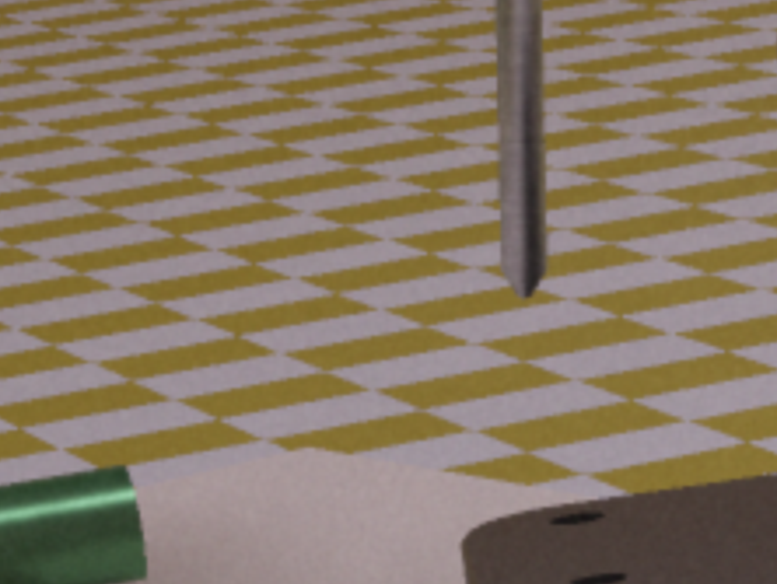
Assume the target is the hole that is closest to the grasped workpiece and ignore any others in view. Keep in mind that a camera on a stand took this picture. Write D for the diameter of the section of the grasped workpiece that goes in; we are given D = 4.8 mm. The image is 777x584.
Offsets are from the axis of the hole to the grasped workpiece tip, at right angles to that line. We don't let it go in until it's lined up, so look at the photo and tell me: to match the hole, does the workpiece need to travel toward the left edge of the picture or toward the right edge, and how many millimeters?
Toward the right edge, 2 mm

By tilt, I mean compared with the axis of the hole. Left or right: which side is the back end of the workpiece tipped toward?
Right

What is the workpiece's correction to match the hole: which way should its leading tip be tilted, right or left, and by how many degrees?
Right, 7 degrees
